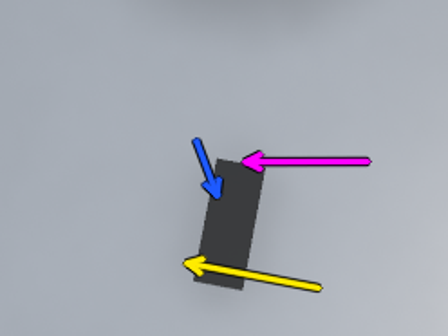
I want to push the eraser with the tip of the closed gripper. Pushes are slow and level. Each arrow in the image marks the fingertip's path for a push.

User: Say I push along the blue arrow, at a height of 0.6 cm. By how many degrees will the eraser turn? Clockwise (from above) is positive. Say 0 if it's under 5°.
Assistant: 22
